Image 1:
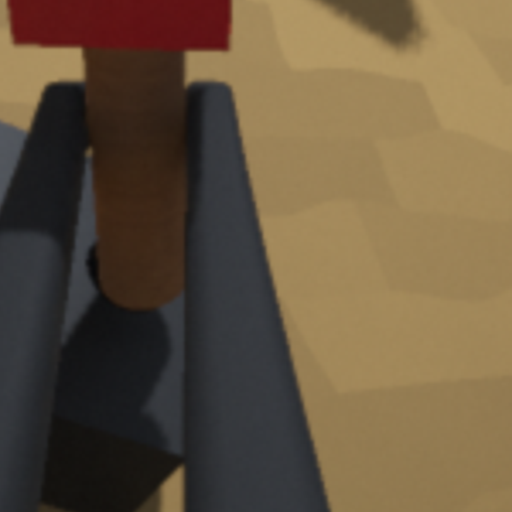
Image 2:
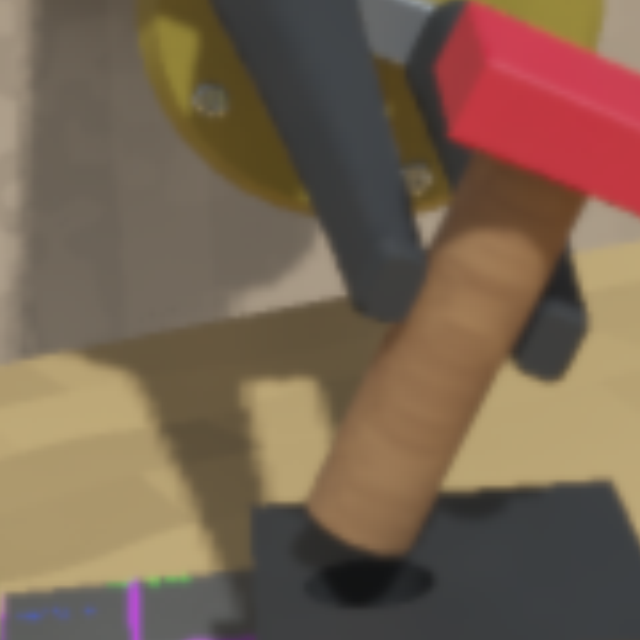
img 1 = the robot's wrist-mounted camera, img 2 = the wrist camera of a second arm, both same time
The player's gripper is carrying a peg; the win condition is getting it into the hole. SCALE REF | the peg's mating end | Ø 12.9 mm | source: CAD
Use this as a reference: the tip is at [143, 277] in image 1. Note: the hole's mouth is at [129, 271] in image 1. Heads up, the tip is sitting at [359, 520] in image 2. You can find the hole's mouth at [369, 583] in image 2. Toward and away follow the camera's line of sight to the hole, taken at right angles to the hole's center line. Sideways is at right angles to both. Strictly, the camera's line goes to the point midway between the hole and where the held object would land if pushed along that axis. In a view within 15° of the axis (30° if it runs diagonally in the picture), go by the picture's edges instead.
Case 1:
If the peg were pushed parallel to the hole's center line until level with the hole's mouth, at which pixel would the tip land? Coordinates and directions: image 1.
[128, 297]
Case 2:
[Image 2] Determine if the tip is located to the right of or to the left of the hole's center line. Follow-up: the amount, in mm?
Left, 0.7 mm
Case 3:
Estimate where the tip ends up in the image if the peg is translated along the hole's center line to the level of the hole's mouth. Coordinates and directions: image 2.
[362, 567]
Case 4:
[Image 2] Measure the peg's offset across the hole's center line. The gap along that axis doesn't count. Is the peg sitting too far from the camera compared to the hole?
Yes
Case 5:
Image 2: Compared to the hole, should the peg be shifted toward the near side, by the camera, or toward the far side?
Toward the near side, 4.7 mm.
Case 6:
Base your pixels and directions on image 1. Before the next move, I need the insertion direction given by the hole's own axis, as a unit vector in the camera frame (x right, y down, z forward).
[-0.44, 0.65, 0.63]
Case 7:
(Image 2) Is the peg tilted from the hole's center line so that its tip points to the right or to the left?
Left
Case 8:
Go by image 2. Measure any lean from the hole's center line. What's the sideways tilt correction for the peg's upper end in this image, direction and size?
Left, 26°
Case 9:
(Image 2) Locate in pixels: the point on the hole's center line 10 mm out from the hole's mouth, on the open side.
[364, 498]
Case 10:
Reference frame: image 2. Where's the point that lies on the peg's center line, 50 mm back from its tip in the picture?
[558, 124]
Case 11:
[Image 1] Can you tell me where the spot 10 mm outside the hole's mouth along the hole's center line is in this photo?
[156, 234]
